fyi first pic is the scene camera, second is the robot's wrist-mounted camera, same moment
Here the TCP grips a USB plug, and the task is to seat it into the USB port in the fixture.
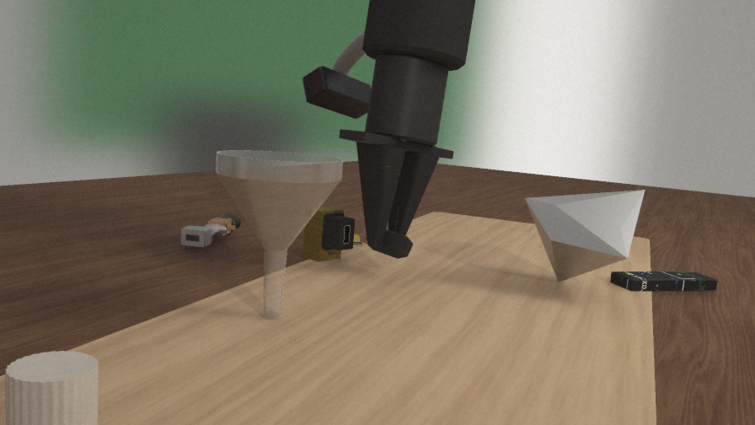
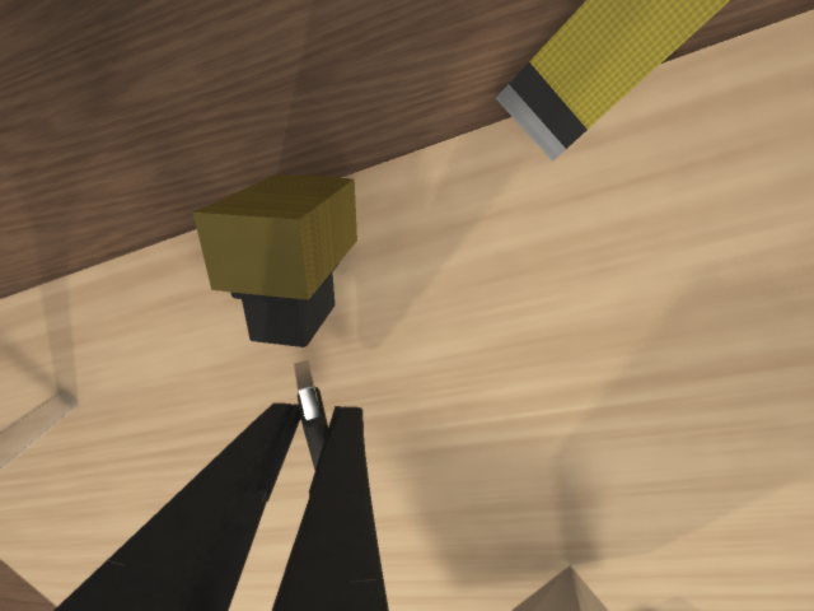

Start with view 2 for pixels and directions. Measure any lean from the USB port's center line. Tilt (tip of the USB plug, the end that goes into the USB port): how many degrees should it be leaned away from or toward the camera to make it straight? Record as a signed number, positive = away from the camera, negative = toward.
3°
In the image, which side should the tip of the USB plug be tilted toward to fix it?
Right
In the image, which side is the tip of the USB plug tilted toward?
Left
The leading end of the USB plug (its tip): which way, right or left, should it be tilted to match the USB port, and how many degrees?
Right, 5°
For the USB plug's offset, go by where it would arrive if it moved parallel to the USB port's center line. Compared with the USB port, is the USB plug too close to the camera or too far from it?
Too close
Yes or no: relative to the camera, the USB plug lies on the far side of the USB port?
No
